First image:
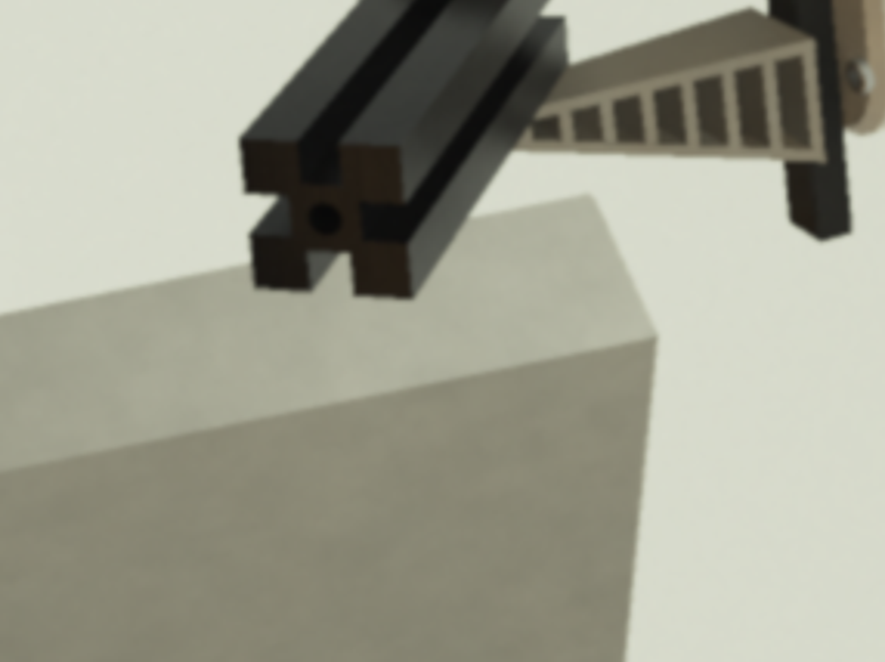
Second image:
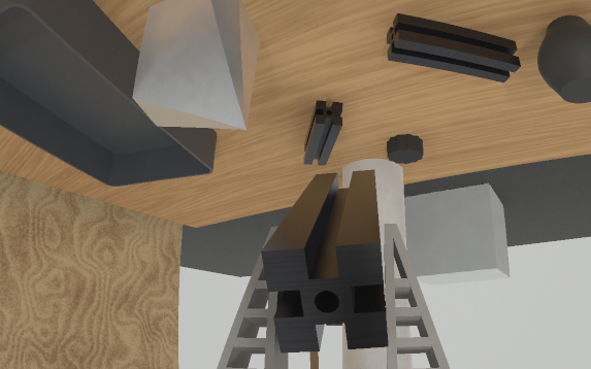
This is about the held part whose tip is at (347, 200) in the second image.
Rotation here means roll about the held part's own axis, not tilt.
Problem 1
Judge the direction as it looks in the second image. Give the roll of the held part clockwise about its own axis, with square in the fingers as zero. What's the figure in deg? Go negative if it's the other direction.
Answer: -3

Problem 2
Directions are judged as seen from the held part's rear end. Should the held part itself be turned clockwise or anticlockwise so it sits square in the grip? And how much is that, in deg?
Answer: Clockwise, 3°
